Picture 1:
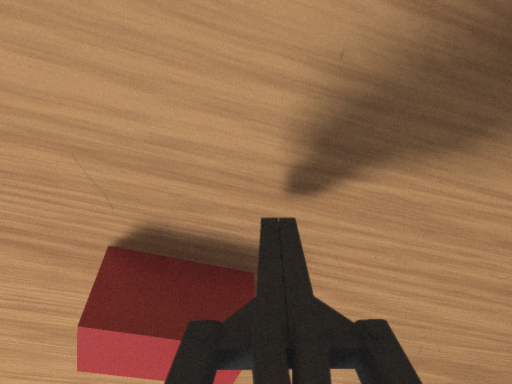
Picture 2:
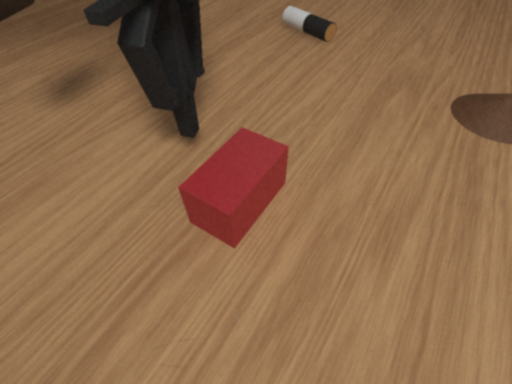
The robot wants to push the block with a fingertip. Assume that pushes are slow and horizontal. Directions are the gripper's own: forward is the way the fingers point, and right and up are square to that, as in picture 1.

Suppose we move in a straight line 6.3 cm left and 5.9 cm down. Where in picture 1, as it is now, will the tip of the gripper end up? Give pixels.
[123, 324]

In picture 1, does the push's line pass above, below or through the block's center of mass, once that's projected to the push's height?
Above it

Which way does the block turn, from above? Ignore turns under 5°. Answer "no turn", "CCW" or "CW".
CCW
